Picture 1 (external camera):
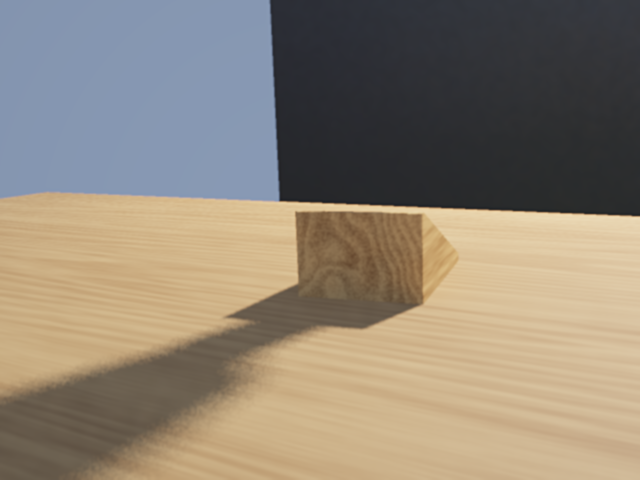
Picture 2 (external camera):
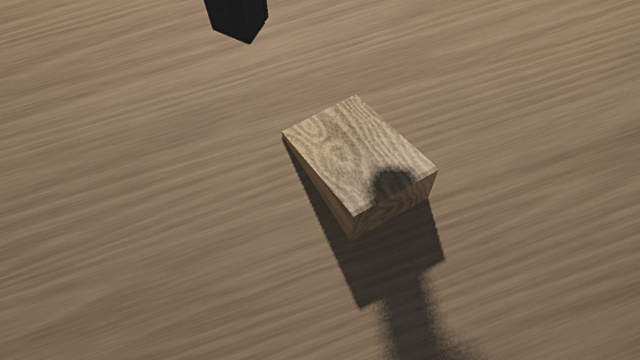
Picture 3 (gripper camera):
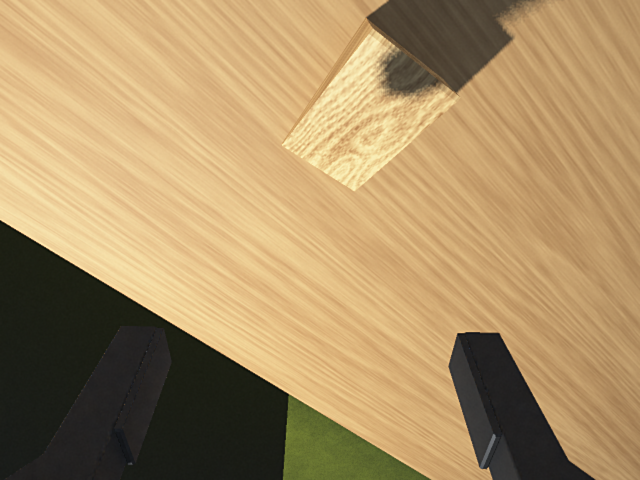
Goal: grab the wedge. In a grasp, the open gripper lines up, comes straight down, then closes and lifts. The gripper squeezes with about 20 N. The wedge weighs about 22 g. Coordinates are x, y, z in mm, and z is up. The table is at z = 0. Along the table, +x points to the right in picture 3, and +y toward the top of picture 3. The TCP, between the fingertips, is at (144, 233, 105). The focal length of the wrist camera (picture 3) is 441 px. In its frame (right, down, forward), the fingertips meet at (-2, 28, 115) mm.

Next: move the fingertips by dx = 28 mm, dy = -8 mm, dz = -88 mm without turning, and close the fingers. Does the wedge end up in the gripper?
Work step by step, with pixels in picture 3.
Open fingertips: (294, 204) and (463, 208)
Their height above the table: 17 mm
Way in: clear.
Between the pads: nothing. They close 11 mm short of it.
Answer: No.

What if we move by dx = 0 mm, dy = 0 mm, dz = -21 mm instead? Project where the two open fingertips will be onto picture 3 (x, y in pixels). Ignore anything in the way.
(188, 291) and (434, 295)

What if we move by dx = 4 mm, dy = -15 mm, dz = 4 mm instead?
(189, 392) and (461, 396)

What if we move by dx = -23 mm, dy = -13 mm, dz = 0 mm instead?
(92, 377) and (360, 381)

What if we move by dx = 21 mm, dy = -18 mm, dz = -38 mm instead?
(269, 298) and (476, 302)

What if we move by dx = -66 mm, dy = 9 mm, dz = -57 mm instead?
(22, 207) and (231, 212)

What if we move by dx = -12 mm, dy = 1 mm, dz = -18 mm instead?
(145, 296) and (398, 301)

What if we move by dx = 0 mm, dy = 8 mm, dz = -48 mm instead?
(204, 223) and (420, 228)
